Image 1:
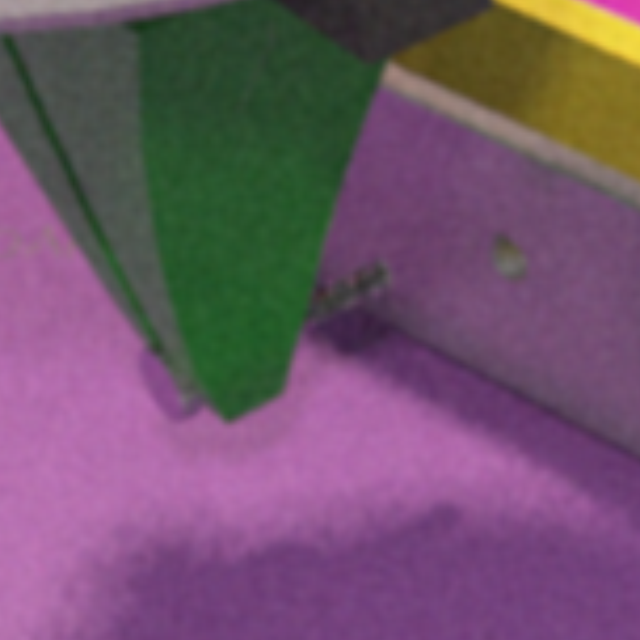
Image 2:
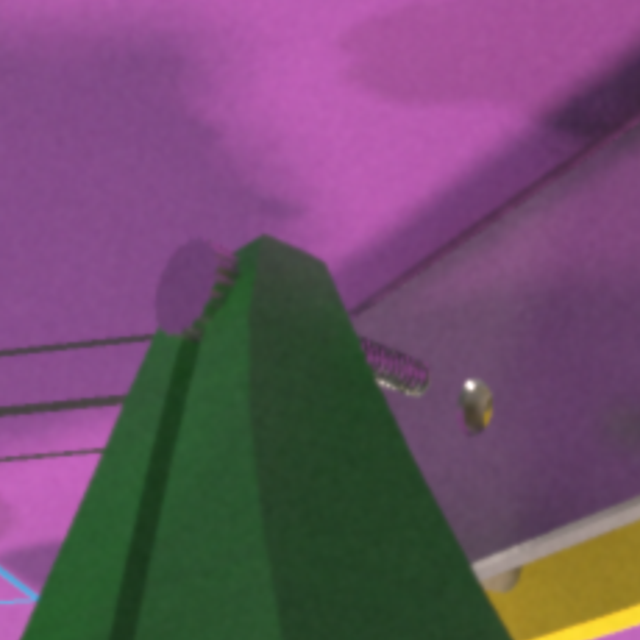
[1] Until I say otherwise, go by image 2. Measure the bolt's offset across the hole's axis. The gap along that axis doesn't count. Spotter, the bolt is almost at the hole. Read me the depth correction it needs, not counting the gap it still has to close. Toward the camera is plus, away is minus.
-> -5.7 mm
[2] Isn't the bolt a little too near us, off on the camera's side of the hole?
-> Yes
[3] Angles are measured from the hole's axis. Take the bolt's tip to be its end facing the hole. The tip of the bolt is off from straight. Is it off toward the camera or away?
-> away
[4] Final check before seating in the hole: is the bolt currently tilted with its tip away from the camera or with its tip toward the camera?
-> It is tilted with its tip 8° away from the camera.
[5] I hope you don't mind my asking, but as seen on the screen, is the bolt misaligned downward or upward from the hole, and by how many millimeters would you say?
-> Upward, 1.2 mm
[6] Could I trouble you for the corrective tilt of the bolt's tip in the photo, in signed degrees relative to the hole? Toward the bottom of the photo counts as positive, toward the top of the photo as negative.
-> -6°
